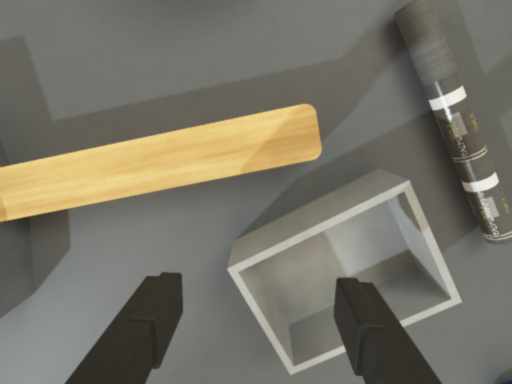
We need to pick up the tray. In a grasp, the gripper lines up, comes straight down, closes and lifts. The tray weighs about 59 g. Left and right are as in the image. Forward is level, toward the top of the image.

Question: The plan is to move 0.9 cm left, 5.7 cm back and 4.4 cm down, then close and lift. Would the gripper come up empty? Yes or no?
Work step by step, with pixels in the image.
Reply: Open fingertips: (191, 336) and (297, 340)
Their height above the table: 1.6 cm
Way in: a finger hits the tray at (319, 362).
Answer: Yes

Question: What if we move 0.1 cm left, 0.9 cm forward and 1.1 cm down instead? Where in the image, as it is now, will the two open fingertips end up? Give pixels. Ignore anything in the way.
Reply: (185, 262) and (328, 266)

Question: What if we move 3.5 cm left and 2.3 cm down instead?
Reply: (126, 268) and (255, 271)
